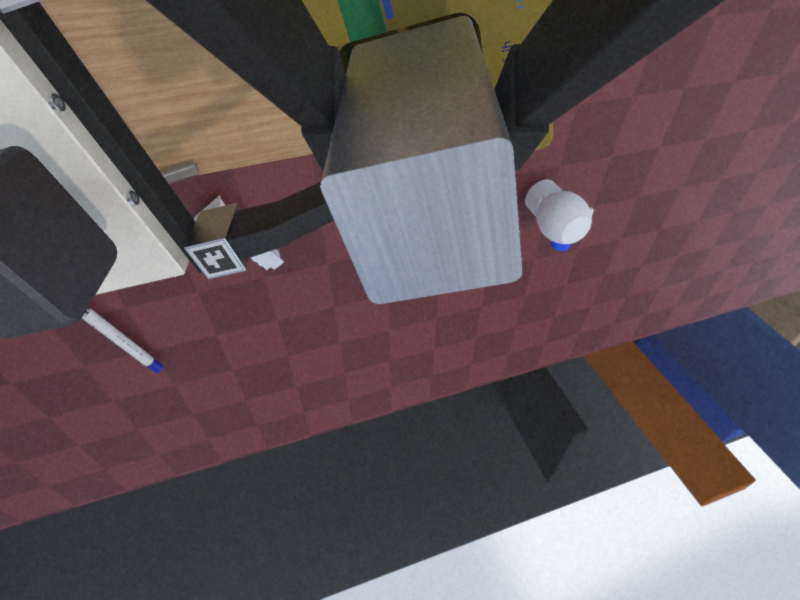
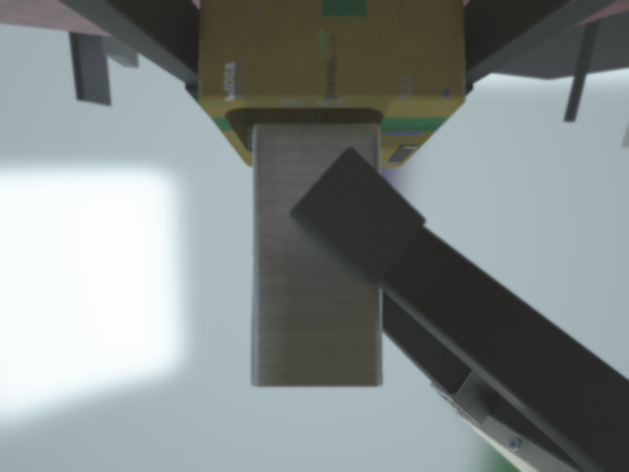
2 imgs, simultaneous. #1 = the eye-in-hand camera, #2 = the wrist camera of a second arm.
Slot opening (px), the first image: (417, 102)
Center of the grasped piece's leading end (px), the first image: (421, 92)
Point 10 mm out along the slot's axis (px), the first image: (418, 118)
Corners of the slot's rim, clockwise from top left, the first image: (329, 47), (477, 6), (492, 148), (372, 174)
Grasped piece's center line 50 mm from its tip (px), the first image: (427, 197)
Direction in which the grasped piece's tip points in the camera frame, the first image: [0.01, -0.73, 0.69]
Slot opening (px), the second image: (305, 135)
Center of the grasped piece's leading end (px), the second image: (316, 143)
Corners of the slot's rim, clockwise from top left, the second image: (218, 107), (388, 107), (364, 154), (249, 154)
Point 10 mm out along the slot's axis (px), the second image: (305, 171)
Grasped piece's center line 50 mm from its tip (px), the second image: (316, 322)
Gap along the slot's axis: 1.7 mm
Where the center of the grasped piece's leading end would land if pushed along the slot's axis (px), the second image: (316, 137)
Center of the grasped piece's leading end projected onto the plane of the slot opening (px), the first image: (421, 90)
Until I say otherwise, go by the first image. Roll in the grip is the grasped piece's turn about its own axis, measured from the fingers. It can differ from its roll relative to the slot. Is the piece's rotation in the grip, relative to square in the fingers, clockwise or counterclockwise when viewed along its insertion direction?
Counterclockwise
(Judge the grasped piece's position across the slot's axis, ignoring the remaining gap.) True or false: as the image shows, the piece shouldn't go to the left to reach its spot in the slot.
False
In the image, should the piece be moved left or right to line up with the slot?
Left
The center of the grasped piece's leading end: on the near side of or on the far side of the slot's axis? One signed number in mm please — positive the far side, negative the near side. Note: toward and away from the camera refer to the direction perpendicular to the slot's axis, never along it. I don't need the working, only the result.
-3.2
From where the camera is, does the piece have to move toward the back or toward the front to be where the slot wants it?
back
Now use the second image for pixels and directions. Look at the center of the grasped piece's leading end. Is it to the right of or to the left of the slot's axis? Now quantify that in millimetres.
Right, 3.0 mm
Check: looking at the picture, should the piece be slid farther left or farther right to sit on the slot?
Farther left
